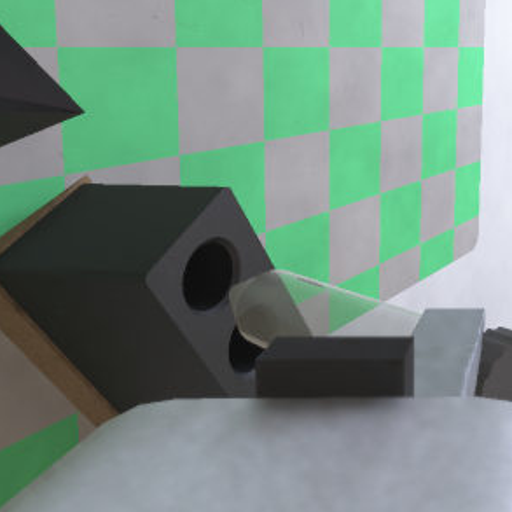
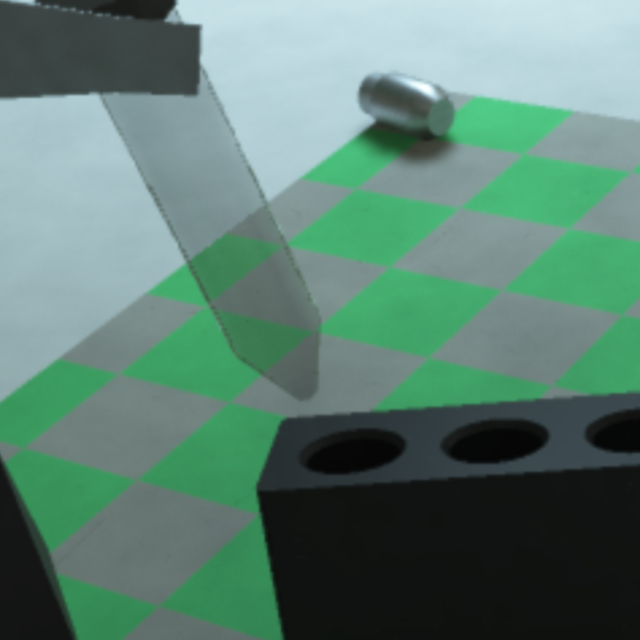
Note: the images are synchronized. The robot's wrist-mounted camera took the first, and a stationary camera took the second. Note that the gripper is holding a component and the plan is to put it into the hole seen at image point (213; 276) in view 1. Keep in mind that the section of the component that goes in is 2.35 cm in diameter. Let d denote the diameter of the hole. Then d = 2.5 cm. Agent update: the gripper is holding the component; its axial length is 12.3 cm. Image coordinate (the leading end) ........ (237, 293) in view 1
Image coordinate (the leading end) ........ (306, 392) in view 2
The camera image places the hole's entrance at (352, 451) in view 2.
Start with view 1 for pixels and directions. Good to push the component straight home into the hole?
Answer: Not yet. Swing the component's rear end 9° up in the image and 20° away from the camera, pivoting on its leading end. Move the component 5.0 mm up in the image and 13.2 mm away from the camera. Then push it straight in.
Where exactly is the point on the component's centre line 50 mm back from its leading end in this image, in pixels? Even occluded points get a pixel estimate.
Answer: (325, 327)
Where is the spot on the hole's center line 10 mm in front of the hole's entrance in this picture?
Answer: (235, 278)
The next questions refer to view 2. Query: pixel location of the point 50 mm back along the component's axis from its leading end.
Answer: (231, 240)
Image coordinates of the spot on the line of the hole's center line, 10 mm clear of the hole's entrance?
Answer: (347, 416)
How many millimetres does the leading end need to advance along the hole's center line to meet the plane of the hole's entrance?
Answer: 22.4 mm
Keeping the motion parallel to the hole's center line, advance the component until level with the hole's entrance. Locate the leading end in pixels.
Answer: (319, 472)
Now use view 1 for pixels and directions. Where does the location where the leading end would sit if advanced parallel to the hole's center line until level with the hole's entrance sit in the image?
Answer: (183, 289)
